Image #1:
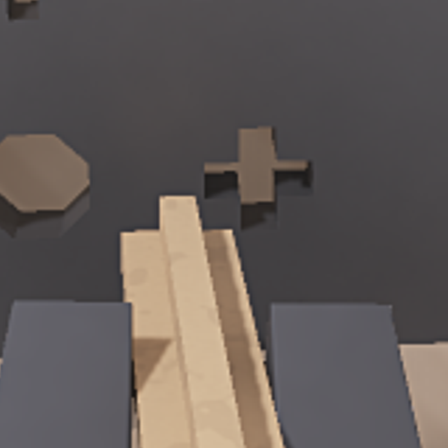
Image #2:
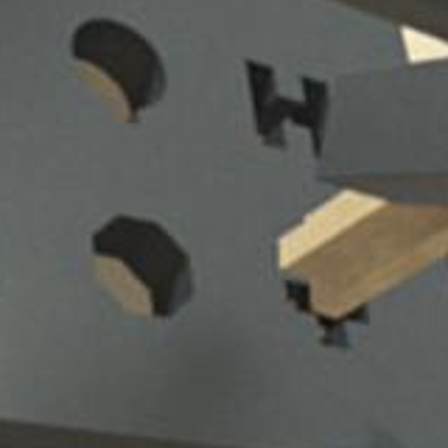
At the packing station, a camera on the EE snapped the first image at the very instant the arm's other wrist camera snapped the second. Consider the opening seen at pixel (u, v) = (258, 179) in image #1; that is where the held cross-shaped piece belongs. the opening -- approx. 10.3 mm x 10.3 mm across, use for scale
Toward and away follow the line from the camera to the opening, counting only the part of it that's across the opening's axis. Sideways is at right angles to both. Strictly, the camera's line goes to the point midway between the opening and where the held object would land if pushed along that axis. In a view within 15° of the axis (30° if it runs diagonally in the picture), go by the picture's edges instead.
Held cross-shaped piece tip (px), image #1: (176, 243)
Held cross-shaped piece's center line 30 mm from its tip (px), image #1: (207, 433)
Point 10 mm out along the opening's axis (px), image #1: (265, 219)
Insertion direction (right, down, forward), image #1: [0.00, -0.27, 0.96]
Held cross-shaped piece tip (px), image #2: (317, 269)
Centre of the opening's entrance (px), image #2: (327, 302)
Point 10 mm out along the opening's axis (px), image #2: (387, 254)
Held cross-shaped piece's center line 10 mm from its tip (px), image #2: (387, 226)
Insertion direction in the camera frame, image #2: [-0.64, 0.51, 0.57]
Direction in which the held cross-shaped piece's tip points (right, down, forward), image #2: [-0.70, 0.43, 0.57]
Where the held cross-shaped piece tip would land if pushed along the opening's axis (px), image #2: (265, 312)
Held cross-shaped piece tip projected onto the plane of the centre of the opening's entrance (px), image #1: (175, 207)
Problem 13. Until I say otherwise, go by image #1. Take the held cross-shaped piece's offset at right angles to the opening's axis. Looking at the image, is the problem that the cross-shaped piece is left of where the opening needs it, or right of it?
It's left of it.
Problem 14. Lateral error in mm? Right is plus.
-8.1 mm
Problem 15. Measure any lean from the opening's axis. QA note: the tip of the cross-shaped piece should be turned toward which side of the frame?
Right
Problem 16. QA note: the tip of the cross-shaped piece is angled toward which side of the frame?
Left
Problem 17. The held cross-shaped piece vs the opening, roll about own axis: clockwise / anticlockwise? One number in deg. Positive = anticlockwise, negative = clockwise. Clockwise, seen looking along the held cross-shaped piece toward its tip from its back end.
-3
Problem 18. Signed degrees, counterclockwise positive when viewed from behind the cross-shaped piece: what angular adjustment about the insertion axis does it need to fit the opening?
+3
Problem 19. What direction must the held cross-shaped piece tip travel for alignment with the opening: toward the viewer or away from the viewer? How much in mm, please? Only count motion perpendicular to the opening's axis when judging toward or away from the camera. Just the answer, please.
Toward, 2.1 mm
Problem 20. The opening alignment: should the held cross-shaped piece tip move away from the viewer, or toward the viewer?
Toward
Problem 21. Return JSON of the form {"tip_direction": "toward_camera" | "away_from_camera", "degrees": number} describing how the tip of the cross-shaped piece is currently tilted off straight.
{"tip_direction": "toward_camera", "degrees": 5}
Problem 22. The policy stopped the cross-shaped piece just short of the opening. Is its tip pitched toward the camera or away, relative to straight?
Its tip is pitched toward the camera.
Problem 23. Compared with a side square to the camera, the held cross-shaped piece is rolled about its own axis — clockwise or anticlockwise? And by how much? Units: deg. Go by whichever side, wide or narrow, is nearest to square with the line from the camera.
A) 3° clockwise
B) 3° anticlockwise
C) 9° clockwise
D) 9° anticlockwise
C
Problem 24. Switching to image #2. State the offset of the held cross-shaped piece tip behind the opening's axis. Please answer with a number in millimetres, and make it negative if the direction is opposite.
-7.8
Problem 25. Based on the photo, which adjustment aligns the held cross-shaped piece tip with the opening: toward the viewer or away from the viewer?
Away
